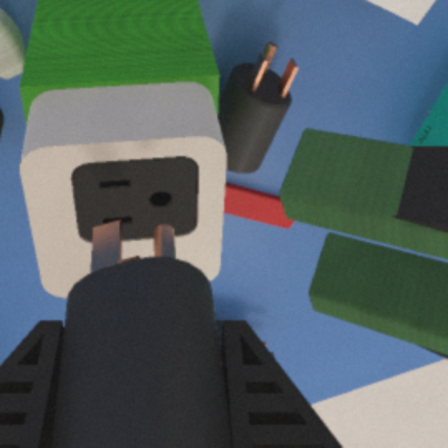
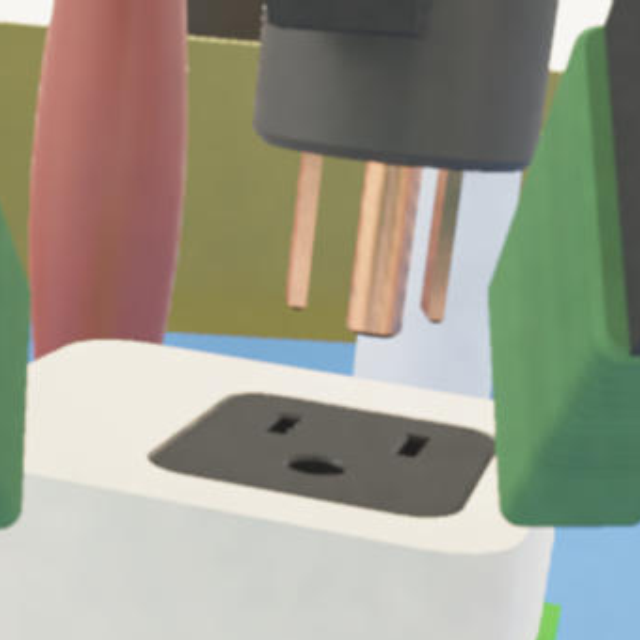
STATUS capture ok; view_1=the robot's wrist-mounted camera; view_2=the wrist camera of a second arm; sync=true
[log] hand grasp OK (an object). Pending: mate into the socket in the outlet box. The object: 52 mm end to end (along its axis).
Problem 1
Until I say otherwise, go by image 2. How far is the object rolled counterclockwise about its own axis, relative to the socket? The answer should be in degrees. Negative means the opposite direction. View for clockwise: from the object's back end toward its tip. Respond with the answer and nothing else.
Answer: 17.7
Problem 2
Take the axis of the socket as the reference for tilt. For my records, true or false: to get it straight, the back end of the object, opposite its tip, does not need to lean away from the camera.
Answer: True
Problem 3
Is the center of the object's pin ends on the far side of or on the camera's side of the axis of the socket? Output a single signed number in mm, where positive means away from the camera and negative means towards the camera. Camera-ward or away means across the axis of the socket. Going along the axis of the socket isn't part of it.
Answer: -0.4
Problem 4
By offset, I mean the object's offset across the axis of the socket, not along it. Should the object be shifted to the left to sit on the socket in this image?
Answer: Yes
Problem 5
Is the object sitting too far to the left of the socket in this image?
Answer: No
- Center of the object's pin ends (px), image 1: [139, 236]
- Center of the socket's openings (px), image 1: [137, 201]
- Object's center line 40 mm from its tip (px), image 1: [141, 425]
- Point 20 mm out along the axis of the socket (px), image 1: [141, 270]
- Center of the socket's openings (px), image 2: [332, 447]
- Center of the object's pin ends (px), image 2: [367, 321]
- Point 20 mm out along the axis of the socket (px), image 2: [357, 233]
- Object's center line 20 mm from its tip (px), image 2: [396, 94]
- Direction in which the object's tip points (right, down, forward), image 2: [-0.10, 0.96, 0.26]
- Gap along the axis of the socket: 12.3 mm
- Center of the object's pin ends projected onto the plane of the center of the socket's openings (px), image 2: [352, 451]
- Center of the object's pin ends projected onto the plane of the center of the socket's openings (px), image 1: [136, 196]
